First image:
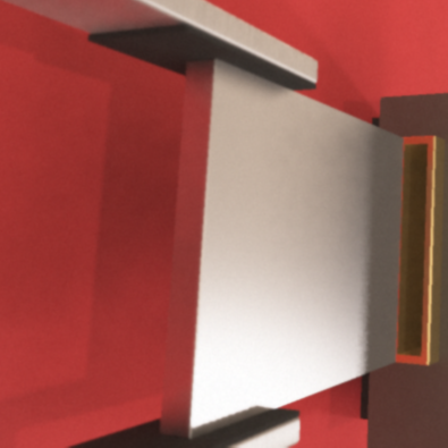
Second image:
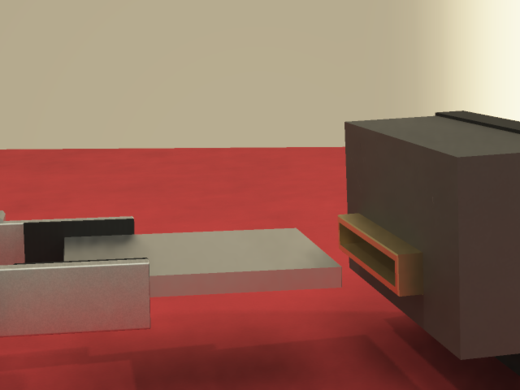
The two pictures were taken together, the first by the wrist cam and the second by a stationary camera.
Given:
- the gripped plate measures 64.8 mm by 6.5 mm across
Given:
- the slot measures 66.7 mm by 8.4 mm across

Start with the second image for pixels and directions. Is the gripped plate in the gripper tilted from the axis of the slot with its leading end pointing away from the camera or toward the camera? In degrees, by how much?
away, 1 degree

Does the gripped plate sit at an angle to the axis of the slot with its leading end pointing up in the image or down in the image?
down

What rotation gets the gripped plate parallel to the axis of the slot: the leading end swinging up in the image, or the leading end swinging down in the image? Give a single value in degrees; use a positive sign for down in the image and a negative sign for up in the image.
-2

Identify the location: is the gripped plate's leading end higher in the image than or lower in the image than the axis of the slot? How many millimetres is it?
0 mm
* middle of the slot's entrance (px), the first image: [412, 247]
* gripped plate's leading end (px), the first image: [389, 247]
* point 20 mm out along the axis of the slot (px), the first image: [383, 247]
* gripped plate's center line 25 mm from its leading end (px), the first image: [349, 246]
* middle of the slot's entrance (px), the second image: [364, 251]
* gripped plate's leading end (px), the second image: [317, 255]
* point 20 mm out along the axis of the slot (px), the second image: [307, 256]
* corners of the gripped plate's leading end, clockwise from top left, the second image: [296, 228], [342, 266], [342, 287], [296, 245]
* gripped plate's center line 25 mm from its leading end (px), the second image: [244, 258]
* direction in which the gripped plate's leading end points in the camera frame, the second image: [0.98, -0.03, 0.18]
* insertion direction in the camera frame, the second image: [0.98, -0.08, 0.17]
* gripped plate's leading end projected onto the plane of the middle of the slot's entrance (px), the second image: [364, 250]
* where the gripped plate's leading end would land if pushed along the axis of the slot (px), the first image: [413, 248]

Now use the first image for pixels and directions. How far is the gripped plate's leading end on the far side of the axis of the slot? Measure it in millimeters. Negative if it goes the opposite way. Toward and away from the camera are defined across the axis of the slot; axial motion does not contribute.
0
